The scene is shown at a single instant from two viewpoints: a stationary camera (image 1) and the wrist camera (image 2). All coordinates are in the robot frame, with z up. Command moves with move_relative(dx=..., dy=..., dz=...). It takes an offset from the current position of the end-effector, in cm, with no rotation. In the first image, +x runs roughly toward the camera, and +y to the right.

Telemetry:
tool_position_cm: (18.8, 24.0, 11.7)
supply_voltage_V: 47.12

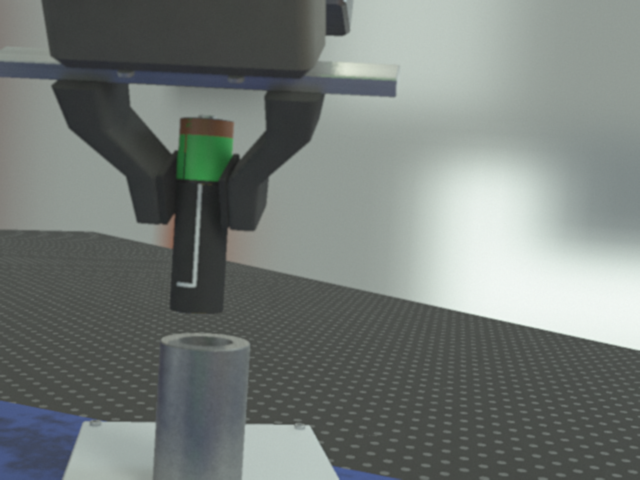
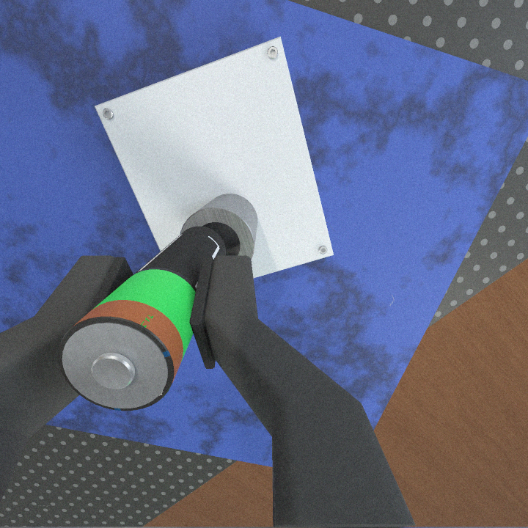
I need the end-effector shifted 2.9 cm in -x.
move_relative(dx=-2.9, dy=0.0, dz=0.0)
